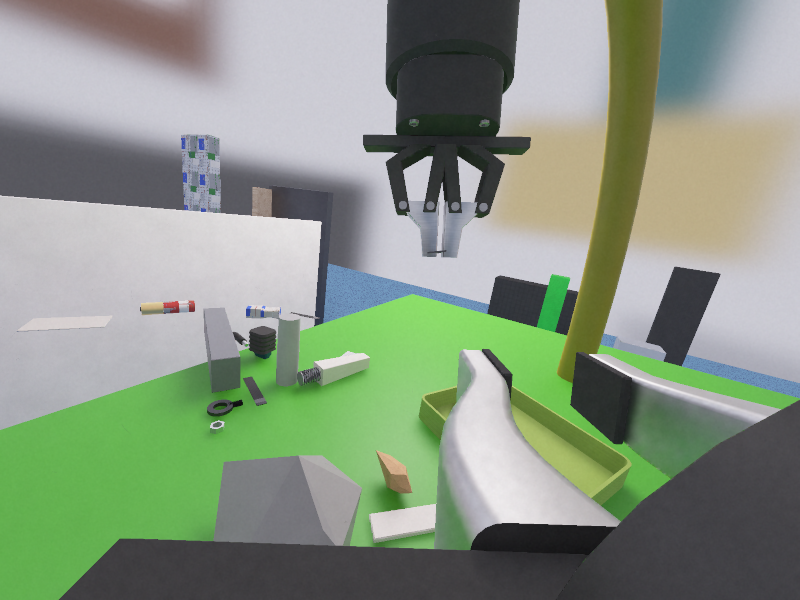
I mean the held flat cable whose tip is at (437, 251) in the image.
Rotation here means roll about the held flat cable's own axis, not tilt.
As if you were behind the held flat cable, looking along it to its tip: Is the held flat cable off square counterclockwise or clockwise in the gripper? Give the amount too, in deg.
8° clockwise
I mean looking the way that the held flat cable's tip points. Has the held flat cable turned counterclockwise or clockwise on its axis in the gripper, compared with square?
Clockwise
